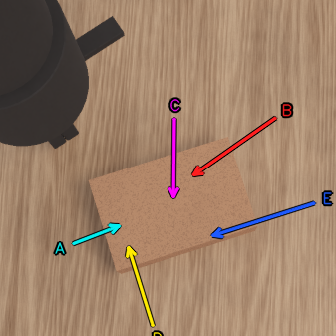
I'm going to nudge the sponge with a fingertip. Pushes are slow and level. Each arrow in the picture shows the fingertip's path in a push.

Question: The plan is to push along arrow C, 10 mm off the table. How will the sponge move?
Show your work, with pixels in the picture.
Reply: The push goes from (174, 118) to (173, 196).
In the picture, it goes mostly down.
The center of mass is at (173, 206).
The push's line passes through the center of mass.
Pushing down, through the center of mass, slides it with almost no turn.
Answer: It slides along with almost no turn.
